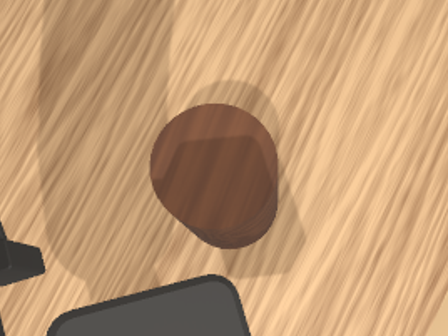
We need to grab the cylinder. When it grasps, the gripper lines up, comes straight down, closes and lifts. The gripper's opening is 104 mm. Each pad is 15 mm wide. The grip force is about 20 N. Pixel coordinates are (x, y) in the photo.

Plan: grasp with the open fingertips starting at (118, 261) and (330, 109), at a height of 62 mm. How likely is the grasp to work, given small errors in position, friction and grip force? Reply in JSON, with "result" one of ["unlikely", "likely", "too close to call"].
{"result": "likely"}
